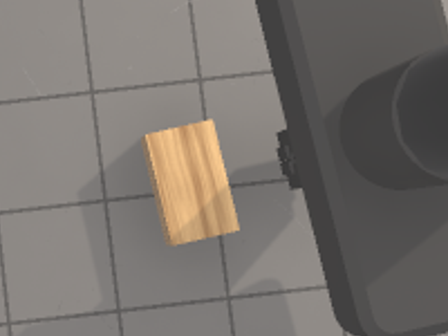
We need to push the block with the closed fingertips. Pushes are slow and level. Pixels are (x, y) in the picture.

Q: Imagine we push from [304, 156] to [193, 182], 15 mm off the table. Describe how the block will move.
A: It slides along with almost no turn.
